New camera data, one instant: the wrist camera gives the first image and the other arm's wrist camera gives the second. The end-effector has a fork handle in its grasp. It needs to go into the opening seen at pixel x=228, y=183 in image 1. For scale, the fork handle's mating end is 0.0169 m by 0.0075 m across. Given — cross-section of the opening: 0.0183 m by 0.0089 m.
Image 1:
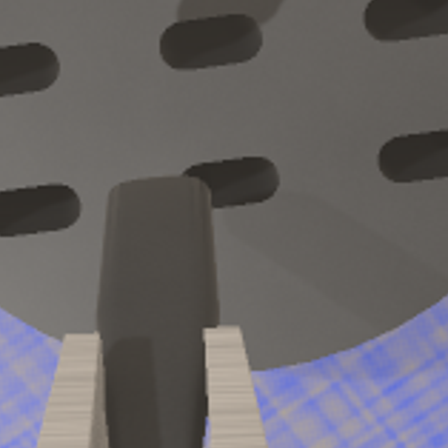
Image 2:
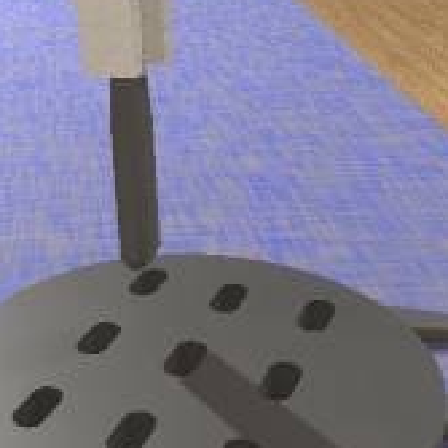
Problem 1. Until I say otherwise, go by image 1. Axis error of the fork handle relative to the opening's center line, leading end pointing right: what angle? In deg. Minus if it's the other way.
5
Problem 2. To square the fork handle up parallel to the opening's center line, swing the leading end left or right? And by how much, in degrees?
5° left
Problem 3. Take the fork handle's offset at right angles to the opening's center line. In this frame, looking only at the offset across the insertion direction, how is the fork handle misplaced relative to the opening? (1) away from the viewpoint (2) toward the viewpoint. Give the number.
2
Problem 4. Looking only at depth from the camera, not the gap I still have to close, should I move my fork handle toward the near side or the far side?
Toward the far side.
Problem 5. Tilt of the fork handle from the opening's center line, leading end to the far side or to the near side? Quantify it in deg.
4° to the near side
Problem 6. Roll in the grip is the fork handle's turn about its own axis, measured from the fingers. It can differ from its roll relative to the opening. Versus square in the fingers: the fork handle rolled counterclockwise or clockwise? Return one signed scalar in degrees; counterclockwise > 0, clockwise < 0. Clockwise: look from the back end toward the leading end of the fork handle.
2
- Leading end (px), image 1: (158, 189)
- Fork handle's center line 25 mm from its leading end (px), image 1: (157, 264)
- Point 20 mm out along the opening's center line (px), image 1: (243, 225)
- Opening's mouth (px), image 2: (98, 337)
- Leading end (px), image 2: (141, 263)
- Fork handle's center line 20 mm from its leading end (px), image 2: (136, 197)
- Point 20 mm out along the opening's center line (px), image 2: (96, 276)
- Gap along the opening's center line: 19 mm
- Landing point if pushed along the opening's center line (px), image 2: (142, 322)
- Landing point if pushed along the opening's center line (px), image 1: (151, 151)
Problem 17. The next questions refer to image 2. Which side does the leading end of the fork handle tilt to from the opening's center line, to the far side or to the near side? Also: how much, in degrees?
6° to the near side
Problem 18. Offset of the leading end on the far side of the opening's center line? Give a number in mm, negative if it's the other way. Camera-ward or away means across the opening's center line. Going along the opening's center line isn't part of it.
8
